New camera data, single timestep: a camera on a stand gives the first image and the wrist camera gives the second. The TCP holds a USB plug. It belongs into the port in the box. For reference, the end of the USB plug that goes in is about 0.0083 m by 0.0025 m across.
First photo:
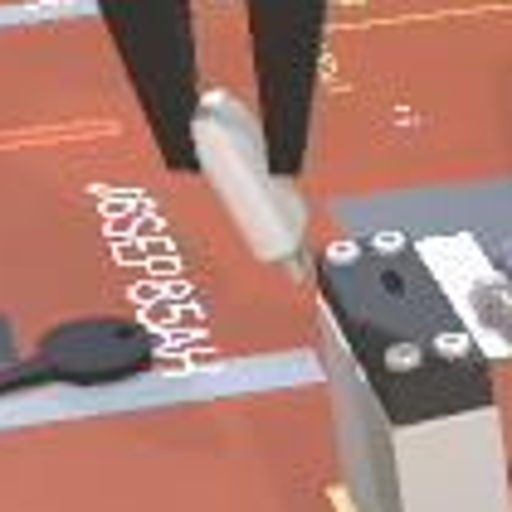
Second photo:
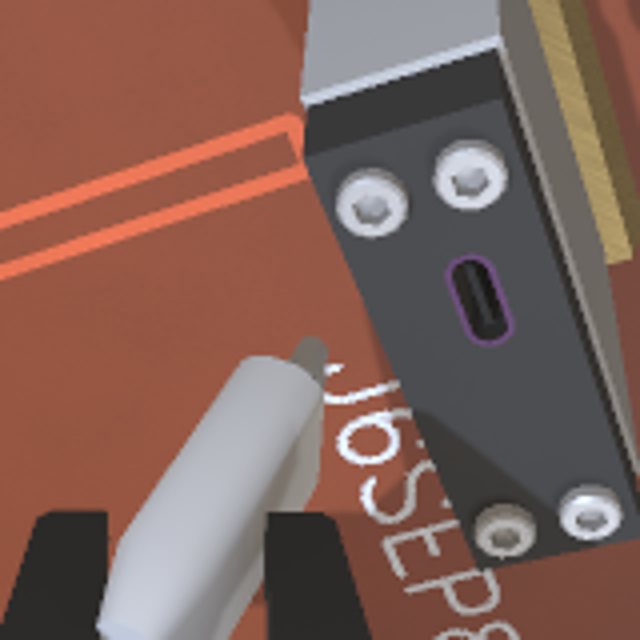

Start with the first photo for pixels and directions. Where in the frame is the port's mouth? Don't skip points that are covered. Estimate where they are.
[392, 282]
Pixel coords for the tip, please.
[303, 271]
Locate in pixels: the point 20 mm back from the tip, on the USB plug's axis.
[247, 175]
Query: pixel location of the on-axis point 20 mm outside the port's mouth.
[378, 177]
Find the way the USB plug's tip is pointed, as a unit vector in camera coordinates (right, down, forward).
[0.47, 0.83, 0.29]
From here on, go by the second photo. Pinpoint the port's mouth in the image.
[479, 301]
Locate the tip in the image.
[313, 371]
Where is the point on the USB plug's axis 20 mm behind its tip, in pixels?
[214, 529]
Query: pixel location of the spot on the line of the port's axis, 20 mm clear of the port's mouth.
[488, 457]
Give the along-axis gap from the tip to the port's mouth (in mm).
5.3
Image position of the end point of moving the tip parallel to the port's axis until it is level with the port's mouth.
[316, 333]
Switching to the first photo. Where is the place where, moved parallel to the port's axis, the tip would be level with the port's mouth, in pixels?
[307, 298]
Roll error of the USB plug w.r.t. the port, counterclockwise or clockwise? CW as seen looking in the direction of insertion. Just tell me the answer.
Clockwise
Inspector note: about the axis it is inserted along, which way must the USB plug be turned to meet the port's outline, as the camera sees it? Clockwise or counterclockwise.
counterclockwise
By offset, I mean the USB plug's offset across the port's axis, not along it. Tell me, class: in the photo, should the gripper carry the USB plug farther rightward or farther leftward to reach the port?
It should carry it farther rightward.
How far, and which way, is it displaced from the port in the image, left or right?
14.6 mm left
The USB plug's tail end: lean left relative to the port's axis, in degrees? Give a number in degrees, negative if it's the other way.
20.0
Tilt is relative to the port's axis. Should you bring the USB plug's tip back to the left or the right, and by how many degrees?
The left, 20.0°
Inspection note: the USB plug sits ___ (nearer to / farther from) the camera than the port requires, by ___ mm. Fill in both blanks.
Nearer to, 1.6 mm
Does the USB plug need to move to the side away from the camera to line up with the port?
Yes
